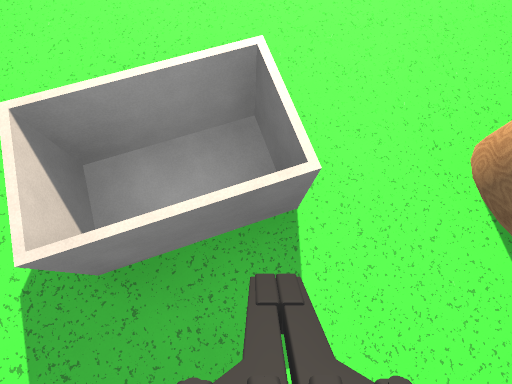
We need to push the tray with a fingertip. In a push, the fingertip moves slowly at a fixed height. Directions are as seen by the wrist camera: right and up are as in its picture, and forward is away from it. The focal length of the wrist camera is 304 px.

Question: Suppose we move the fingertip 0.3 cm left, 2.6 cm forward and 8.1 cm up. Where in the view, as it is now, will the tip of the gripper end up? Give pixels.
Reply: (265, 91)

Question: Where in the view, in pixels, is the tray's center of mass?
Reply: (176, 169)

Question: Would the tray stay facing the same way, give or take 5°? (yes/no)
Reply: no

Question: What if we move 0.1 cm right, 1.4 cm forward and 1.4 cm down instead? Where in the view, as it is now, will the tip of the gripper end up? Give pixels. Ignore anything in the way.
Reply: (276, 310)

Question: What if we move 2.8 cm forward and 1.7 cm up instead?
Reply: (271, 230)

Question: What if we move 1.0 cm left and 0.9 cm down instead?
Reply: (247, 313)
